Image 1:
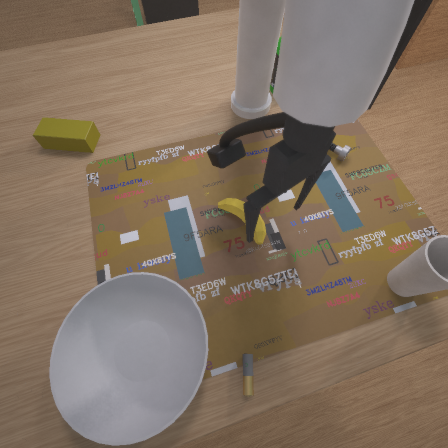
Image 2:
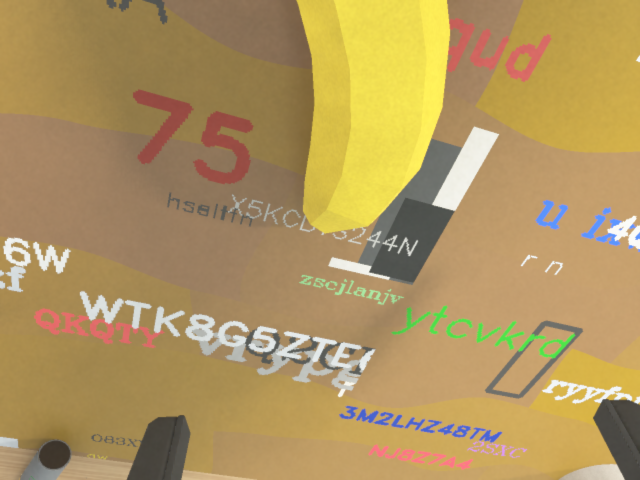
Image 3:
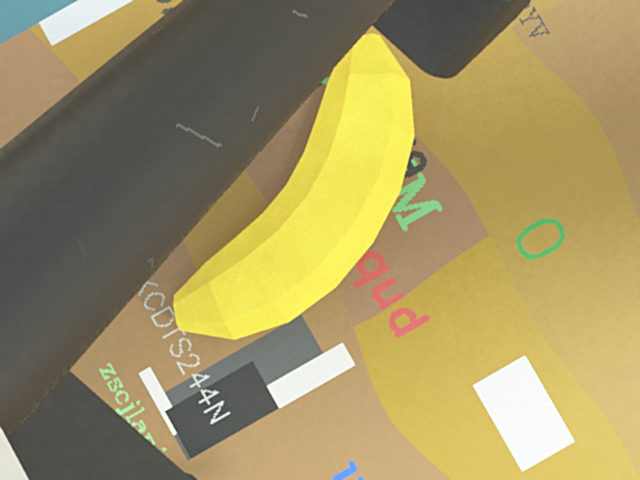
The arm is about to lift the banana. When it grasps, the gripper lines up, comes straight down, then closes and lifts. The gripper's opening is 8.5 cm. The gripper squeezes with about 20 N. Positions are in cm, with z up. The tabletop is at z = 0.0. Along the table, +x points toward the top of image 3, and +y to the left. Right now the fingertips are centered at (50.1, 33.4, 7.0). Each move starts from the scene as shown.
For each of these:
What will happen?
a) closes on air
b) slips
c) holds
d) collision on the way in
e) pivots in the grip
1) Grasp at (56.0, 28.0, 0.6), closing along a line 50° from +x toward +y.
c
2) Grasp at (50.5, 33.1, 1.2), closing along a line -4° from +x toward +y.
b
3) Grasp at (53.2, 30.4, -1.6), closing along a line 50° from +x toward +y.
d
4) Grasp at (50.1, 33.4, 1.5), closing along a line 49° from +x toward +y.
a
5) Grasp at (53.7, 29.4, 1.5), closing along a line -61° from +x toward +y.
d
